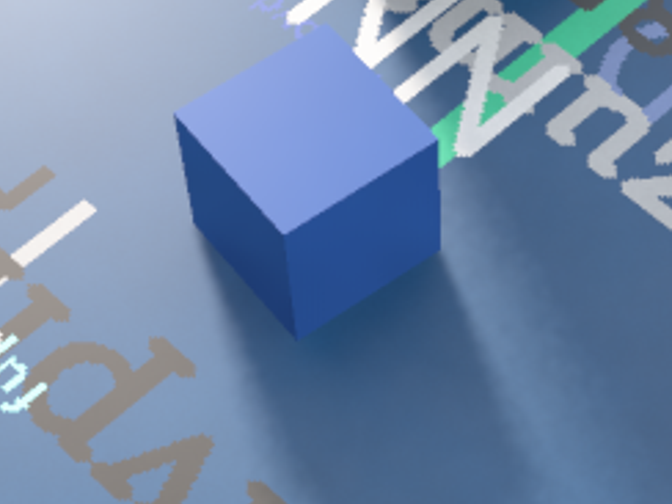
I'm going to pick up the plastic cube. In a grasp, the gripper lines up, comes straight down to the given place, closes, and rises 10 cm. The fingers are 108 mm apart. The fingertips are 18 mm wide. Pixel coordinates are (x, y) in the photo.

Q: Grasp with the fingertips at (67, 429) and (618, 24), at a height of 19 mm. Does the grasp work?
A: Yes.
